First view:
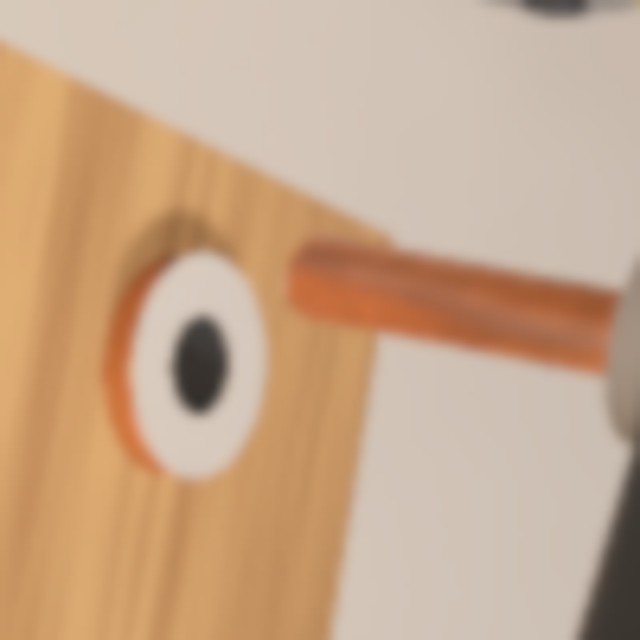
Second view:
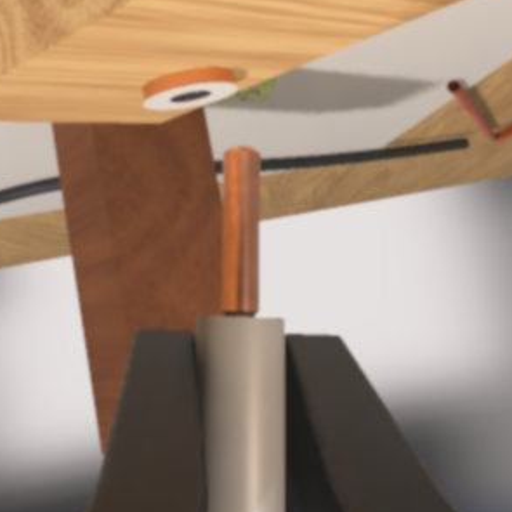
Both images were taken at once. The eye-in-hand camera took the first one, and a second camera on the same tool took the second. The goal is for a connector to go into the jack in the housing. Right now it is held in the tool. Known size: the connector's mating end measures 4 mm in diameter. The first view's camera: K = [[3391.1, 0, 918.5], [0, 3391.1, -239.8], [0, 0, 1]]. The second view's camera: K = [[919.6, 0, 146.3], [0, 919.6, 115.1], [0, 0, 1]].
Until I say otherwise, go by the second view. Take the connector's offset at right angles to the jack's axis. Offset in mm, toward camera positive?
-1.0 mm

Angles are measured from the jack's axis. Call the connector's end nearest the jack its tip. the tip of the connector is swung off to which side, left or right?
right

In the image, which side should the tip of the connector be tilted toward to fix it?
Left
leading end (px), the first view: (300, 272)
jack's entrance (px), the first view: (200, 365)
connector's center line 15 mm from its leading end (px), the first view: (590, 329)
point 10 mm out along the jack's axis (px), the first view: (378, 365)
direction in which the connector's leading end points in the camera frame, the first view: [-0.93, -0.12, 0.34]
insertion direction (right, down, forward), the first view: [-0.91, 0.07, 0.40]
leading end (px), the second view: (241, 148)
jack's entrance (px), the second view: (190, 96)
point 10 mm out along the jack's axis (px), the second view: (207, 185)
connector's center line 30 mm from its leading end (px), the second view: (239, 436)
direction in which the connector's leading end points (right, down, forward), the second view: [0.03, -0.98, 0.21]
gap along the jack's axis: 0.0066 m
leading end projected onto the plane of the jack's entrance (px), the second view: (230, 90)
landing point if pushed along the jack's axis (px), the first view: (183, 274)
